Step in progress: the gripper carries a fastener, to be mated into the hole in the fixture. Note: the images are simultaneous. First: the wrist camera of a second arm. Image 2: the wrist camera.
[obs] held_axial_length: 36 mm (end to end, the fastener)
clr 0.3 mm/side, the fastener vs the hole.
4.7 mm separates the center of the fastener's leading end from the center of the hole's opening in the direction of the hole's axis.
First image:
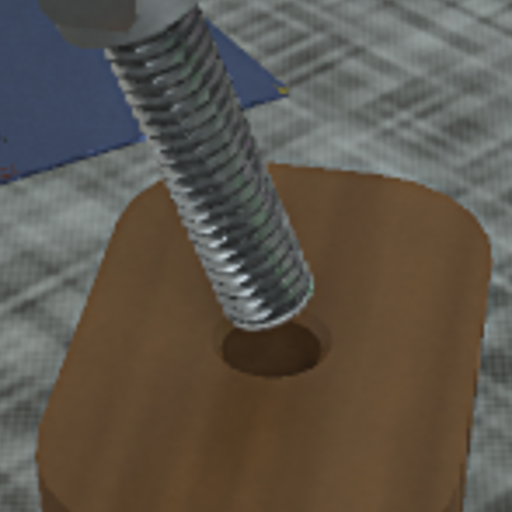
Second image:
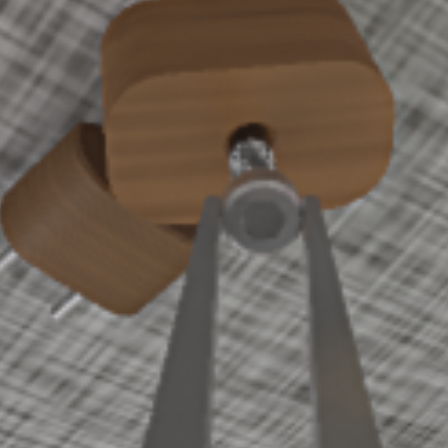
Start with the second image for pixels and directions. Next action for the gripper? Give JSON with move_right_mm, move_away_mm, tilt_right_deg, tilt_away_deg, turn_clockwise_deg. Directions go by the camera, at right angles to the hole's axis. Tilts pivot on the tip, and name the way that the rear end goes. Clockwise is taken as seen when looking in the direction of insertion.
{"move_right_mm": 1.0, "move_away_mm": 0.2, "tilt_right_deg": 1, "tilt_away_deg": 21, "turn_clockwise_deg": 0}
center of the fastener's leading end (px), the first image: (271, 300)
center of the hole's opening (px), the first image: (271, 339)
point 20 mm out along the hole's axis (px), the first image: (274, 125)
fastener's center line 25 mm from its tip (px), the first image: (155, 37)
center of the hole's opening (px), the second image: (252, 144)
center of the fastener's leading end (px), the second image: (250, 159)
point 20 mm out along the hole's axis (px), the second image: (271, 207)
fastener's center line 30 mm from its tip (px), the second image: (260, 207)
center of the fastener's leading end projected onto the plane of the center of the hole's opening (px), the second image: (246, 145)
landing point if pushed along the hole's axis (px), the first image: (270, 346)
